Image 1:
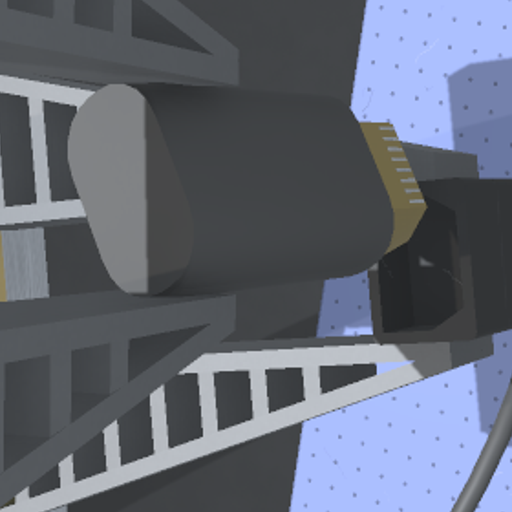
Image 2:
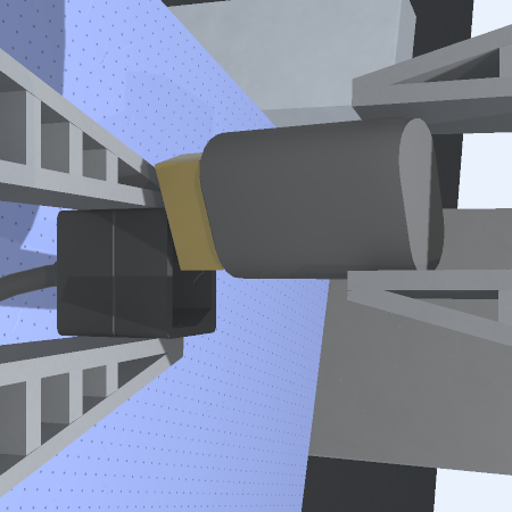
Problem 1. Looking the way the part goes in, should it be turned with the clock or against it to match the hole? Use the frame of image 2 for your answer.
With it
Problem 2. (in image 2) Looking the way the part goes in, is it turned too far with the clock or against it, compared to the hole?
Against it
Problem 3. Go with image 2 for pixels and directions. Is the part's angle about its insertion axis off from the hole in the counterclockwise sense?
Yes.
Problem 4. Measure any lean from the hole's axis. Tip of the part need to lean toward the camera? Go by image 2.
Yes
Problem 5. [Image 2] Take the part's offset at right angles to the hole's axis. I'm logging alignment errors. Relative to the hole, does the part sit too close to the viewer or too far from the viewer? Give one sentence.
It sits too close to the viewer.
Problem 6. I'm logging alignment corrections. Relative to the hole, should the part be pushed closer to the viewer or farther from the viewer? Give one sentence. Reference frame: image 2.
It should be pushed farther from the viewer.
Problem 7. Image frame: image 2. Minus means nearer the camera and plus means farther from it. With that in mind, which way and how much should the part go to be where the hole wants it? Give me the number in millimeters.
+3.9 mm
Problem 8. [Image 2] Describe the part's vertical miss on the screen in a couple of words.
Too far up
